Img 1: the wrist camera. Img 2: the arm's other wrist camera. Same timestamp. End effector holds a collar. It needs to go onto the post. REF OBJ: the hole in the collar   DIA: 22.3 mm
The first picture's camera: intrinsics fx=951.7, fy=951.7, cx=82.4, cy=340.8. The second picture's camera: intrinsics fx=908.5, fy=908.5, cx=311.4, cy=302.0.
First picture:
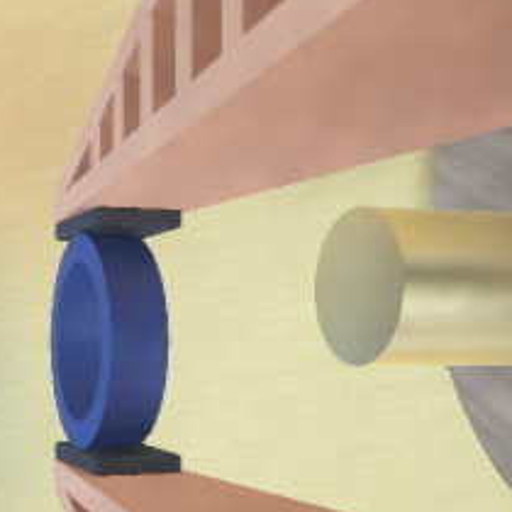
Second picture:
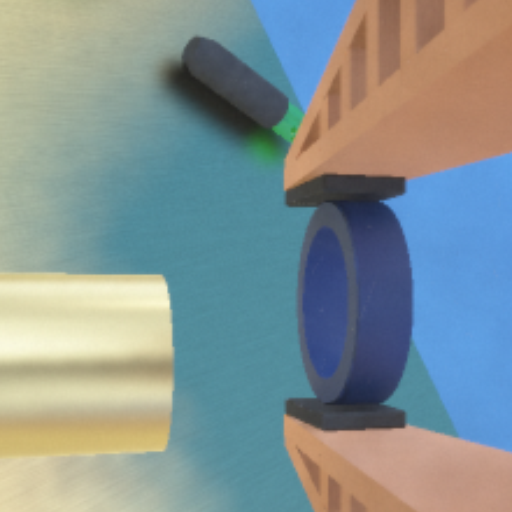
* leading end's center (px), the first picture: [130, 341]
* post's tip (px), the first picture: [356, 286]
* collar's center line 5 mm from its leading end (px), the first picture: [96, 341]
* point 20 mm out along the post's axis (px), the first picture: [216, 283]
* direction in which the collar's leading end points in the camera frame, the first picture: [0.96, 0.00, 0.28]
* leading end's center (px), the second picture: [323, 302]
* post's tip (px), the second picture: [161, 362]
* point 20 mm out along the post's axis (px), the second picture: [319, 359]
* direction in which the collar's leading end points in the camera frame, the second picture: [-0.96, 0.00, -0.28]
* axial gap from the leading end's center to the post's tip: 26 mm
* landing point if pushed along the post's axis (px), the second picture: [145, 302]
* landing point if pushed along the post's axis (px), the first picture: [294, 341]

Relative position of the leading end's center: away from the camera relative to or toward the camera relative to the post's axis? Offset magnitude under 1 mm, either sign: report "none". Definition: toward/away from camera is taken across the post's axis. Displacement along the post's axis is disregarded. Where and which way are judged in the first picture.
away

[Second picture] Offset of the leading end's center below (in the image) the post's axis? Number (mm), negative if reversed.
-8

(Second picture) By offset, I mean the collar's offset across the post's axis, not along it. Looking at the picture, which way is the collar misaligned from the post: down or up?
Up
